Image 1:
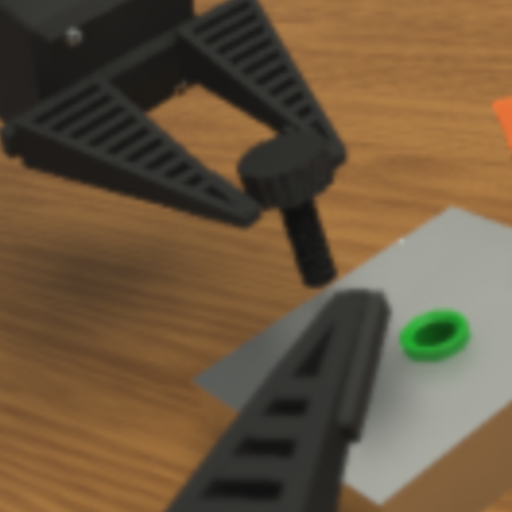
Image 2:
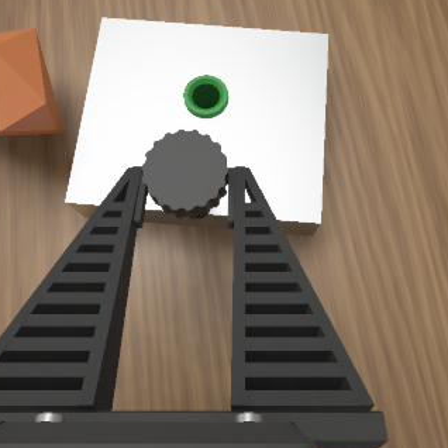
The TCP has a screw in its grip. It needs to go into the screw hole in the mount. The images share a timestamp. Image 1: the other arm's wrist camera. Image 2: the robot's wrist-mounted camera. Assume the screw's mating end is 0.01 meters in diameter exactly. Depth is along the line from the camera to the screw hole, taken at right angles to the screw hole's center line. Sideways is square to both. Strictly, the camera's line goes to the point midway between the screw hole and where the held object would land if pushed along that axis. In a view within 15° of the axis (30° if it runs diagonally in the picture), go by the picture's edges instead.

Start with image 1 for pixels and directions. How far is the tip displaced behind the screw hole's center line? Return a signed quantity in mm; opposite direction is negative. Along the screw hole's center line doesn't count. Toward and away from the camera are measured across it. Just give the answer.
37.7
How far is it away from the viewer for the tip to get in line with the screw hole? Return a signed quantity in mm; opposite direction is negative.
-37.7
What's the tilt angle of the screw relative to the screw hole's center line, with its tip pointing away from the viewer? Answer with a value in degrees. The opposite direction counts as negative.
0
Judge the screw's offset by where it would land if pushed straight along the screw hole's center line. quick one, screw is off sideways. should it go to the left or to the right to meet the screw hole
to the right
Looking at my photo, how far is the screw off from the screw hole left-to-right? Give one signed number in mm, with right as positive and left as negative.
-23.8 mm
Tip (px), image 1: (320, 278)
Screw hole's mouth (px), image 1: (433, 329)
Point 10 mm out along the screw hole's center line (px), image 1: (423, 296)
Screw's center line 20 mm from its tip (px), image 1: (299, 214)
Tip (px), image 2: (197, 206)
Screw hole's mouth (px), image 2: (205, 94)
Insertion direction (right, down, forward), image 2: [0.00, 0.29, 0.96]
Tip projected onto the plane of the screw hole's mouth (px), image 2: (197, 207)
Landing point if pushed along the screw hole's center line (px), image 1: (321, 282)
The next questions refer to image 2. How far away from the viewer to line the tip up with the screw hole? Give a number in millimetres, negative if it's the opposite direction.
43.1
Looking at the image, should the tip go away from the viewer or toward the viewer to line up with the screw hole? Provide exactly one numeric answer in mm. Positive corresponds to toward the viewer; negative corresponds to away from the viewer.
-43.1
